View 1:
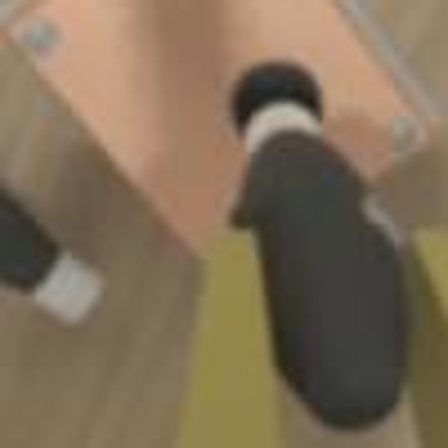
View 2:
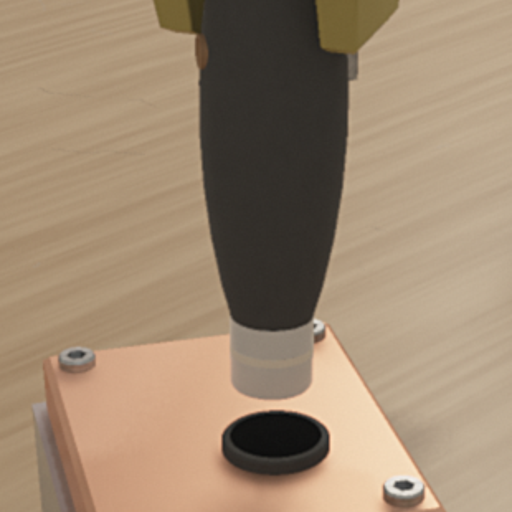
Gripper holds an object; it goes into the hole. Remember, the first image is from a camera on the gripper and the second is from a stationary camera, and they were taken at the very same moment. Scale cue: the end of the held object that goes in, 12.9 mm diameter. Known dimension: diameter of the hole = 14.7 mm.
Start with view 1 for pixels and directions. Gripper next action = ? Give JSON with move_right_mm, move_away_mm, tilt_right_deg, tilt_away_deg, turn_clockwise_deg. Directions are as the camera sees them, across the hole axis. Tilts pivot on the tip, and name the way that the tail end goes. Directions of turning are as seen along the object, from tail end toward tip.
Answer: {"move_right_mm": 0.2, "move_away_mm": -1.7, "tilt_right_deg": -1, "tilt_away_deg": 2, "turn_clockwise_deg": 0}
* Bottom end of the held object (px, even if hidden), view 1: (282, 138)
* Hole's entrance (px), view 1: (277, 108)
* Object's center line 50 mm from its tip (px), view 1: (320, 268)
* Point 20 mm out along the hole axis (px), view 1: (287, 150)
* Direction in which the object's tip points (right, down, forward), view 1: [-0.01, -0.27, 0.96]
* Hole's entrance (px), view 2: (275, 434)
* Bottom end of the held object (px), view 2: (271, 382)
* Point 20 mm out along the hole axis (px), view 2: (273, 321)
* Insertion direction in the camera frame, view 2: [0.02, 0.87, 0.49]
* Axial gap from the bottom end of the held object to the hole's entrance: 10.3 mm
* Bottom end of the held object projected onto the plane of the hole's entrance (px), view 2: (272, 439)
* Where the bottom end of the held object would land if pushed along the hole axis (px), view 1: (277, 117)
